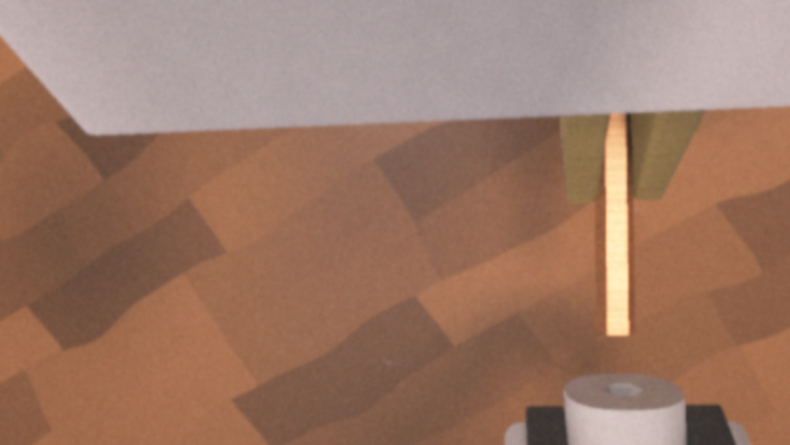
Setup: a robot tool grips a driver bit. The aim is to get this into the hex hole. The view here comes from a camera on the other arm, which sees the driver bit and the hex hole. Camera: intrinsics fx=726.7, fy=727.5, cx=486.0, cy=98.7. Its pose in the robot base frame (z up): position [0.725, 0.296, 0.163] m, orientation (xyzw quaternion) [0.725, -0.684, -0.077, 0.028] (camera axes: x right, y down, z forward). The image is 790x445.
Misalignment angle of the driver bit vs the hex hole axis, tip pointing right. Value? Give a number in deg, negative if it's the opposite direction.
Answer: -1.3
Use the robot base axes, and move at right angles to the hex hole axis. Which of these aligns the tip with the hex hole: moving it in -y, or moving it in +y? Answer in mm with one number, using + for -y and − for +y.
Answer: 1
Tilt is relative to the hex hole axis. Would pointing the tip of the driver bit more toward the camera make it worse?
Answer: Yes
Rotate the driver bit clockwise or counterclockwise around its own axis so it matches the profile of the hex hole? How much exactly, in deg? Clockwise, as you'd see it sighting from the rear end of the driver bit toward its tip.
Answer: Clockwise, 0.4°
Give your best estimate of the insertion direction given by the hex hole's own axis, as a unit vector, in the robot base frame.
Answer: [-0.97, -0.09, 0.21]
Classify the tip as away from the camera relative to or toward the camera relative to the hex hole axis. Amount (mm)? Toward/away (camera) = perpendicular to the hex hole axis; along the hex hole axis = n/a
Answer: Toward, 1 mm
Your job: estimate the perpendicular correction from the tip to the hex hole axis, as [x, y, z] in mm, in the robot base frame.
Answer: [-0.1, -0.8, -0.8]
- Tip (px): (615, 334)
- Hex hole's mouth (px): (622, 389)
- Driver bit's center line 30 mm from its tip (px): (613, 118)
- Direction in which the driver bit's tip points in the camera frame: [-0.01, 0.99, -0.14]
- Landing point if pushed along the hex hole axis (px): (617, 391)
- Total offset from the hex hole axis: 1 mm
